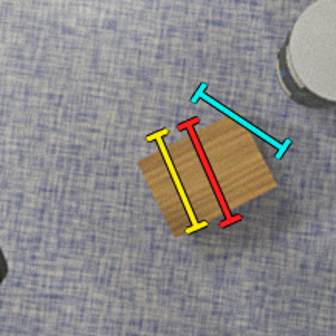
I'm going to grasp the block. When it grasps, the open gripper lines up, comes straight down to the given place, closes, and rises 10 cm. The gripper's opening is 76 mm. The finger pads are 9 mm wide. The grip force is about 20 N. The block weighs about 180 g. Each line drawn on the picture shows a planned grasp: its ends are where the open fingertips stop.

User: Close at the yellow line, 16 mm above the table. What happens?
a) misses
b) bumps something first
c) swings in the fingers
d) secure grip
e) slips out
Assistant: d
